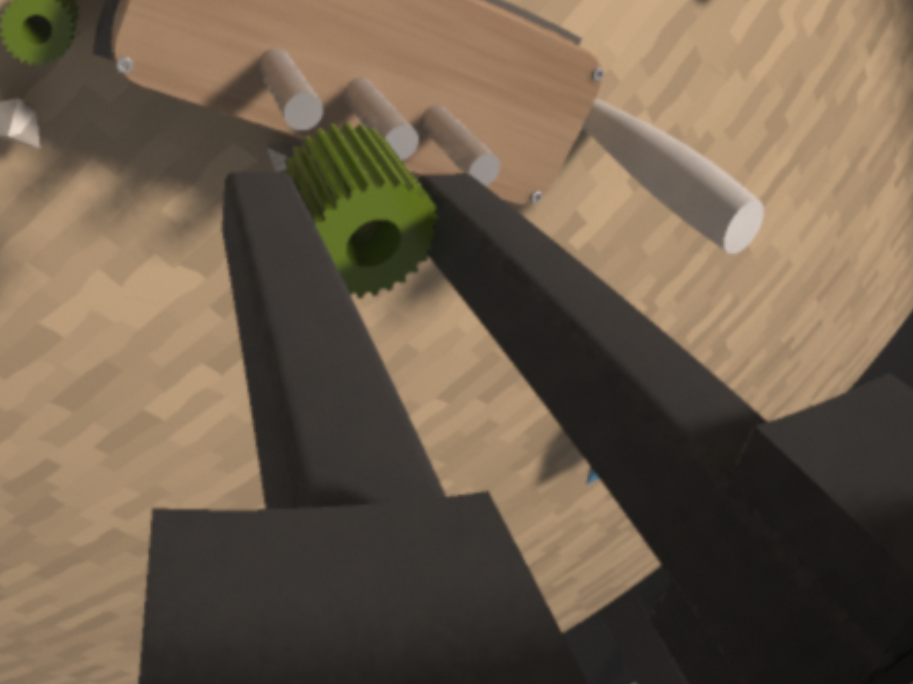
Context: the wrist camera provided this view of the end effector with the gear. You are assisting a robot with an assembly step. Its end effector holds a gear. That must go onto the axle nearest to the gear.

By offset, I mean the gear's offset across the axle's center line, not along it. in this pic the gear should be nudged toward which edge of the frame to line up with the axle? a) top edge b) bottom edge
a

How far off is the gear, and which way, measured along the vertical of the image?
2.2 mm toward the bottom

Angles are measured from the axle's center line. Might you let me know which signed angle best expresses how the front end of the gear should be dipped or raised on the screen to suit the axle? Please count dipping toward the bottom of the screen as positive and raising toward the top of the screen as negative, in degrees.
+2.3°
